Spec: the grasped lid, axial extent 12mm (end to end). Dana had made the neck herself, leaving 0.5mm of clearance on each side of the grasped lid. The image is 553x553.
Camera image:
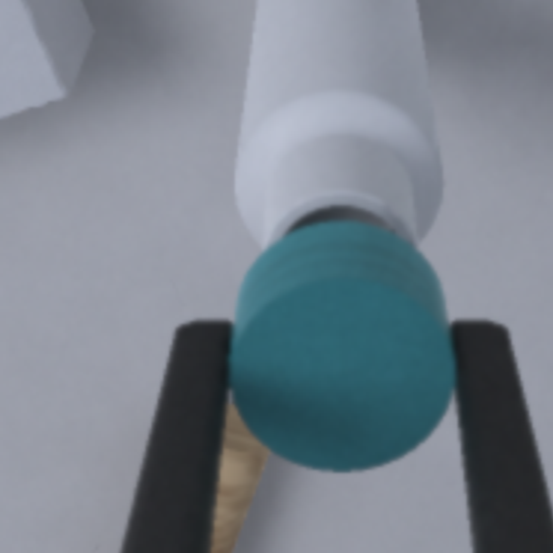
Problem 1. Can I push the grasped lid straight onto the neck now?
Yes. It's lined up and straight, so guide it straight on.
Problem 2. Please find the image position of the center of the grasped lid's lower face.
[340, 313]
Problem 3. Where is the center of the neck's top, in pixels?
[340, 263]
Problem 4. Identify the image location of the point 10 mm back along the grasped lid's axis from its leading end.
[342, 365]
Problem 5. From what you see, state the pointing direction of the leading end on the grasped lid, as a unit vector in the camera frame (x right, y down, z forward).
[-0.02, -0.30, 0.95]
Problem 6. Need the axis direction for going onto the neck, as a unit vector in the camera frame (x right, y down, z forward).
[-0.01, -0.29, 0.96]
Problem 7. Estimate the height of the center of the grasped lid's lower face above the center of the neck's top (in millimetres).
11.0 mm
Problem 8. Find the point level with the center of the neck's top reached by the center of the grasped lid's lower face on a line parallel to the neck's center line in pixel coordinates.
[340, 263]
